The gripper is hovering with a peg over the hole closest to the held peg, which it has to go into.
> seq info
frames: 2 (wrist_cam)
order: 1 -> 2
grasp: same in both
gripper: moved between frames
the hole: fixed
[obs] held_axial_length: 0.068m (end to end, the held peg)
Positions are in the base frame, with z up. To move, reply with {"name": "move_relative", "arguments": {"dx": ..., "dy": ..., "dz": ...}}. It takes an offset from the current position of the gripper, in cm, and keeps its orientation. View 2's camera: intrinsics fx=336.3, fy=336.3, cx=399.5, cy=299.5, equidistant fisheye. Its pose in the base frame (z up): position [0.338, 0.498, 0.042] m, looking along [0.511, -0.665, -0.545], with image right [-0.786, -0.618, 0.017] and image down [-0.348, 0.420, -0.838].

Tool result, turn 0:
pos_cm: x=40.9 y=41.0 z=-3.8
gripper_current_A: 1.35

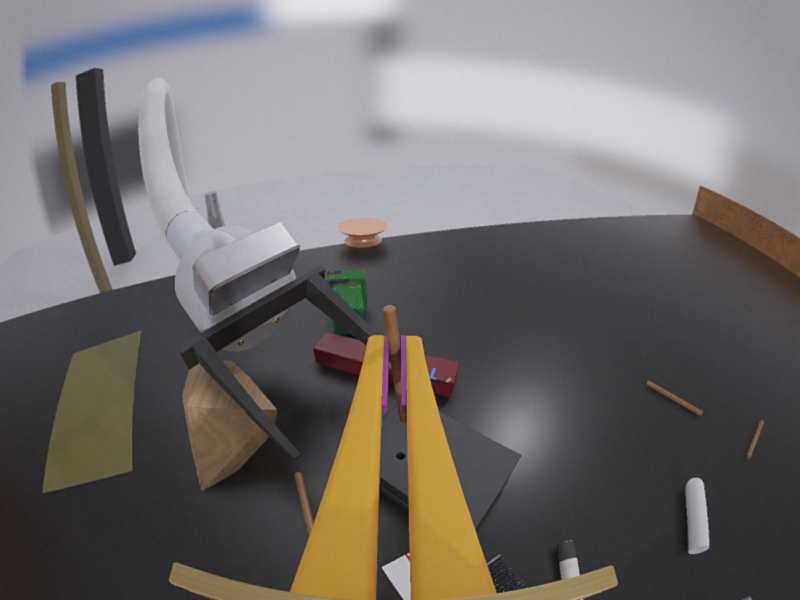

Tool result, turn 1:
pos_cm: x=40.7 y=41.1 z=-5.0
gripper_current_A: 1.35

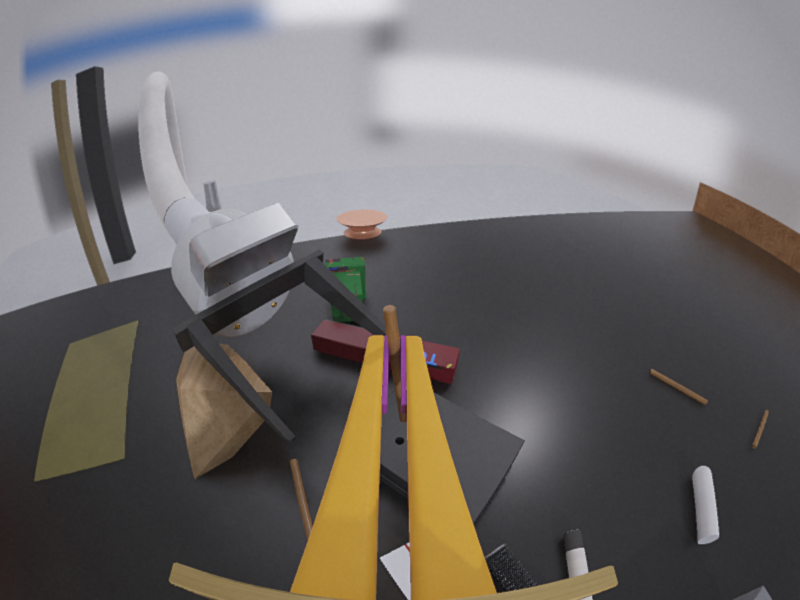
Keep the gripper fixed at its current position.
{"name": "move_relative", "arguments": {"dx": 0.0, "dy": 0.0, "dz": 0.0}}
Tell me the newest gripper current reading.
1.35 A
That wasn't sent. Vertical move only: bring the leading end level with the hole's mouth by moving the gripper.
{"name": "move_relative", "arguments": {"dx": 0.0, "dy": 0.0, "dz": -2.4}}
